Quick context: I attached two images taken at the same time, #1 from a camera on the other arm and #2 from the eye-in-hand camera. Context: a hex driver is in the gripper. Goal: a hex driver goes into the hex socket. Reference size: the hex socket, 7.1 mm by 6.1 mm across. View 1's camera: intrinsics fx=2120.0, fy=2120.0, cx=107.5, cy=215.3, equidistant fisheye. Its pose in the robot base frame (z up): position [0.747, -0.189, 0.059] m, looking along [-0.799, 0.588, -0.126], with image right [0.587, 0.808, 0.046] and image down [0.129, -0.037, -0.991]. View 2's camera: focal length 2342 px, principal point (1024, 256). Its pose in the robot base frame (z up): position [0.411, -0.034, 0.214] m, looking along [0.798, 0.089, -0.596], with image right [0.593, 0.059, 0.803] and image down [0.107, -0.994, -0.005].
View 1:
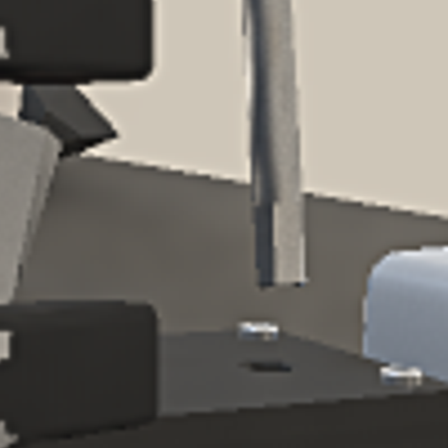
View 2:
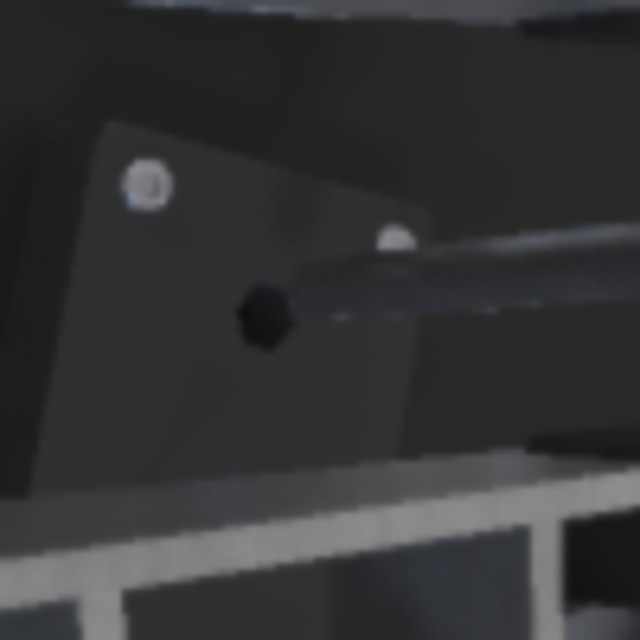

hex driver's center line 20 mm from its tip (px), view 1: (273, 123)
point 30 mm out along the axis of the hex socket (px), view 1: (282, 118)
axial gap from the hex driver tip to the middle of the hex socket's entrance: 9.3 mm
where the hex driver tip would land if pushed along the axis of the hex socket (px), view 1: (277, 362)
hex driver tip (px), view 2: (314, 290)
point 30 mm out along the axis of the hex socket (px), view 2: (461, 320)
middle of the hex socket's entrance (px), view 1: (268, 366)
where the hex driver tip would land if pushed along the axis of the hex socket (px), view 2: (257, 289)
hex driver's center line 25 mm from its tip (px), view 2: (437, 278)
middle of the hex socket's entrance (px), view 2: (267, 317)
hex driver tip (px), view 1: (281, 287)
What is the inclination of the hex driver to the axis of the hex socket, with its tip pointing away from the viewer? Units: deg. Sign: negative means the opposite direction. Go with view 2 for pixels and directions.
11
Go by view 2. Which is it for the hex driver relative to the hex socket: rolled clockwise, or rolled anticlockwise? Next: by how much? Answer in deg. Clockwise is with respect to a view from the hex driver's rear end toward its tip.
Hard to tell from this view: somewhere between 7° clockwise and 21° anticlockwise. I'd look again from closer, or from another side.
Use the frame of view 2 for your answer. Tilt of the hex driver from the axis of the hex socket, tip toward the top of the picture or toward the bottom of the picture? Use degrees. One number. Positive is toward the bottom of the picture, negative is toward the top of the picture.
2
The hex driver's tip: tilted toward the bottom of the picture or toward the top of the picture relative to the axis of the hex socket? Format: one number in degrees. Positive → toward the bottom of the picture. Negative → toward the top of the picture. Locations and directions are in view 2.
2
